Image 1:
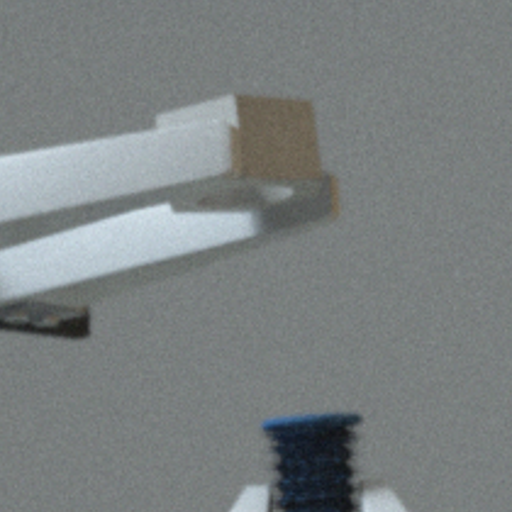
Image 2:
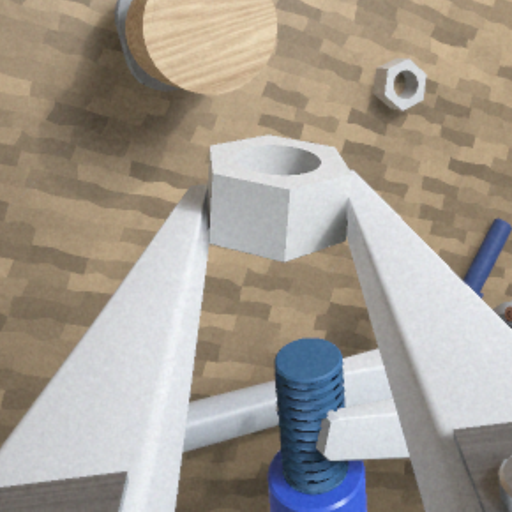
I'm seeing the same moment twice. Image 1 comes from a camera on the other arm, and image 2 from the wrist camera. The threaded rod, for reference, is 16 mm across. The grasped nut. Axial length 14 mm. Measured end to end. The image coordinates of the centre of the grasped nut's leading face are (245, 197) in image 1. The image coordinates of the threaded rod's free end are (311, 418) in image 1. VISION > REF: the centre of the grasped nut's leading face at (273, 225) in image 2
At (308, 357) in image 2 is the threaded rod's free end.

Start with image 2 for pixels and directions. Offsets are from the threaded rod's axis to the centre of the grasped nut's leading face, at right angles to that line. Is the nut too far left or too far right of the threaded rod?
left
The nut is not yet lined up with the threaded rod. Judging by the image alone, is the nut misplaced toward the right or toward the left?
Toward the left
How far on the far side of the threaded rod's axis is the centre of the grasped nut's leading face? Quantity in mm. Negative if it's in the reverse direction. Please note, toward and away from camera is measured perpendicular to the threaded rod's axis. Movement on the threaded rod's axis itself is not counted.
-14.0
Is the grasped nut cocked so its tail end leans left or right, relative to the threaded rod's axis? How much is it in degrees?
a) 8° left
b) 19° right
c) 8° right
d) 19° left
c
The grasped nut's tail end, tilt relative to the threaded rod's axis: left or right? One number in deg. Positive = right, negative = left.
8
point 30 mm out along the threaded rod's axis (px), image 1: (300, 227)
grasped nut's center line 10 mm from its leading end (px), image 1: (237, 140)
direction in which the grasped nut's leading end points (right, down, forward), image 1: [0.14, 0.99, -0.07]
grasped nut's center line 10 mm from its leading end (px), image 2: (277, 177)
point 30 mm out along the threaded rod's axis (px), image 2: (299, 234)
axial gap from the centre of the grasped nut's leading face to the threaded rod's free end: 39.2 mm
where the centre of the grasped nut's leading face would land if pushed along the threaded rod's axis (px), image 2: (287, 403)
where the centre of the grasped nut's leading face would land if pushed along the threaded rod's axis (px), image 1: (257, 427)
